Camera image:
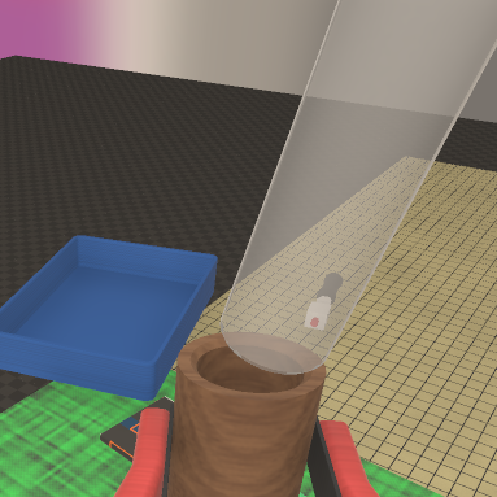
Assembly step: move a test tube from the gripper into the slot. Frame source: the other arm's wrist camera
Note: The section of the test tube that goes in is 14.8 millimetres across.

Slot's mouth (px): (250, 362)
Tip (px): (271, 341)
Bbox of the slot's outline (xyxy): [197, 339, 305, 389]
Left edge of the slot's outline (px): (197, 356)
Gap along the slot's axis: 8.4 mm
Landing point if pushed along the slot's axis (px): (262, 395)

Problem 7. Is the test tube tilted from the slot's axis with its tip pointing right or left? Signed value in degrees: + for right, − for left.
-12

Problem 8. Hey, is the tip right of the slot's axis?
Yes

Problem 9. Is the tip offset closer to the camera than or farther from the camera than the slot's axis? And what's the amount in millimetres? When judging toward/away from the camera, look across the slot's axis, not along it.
9.6 mm closer

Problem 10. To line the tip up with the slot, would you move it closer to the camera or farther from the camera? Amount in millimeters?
9.6 mm farther

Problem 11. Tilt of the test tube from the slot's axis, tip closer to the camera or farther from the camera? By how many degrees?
9 degrees farther

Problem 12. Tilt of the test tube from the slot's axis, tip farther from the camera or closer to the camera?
Farther
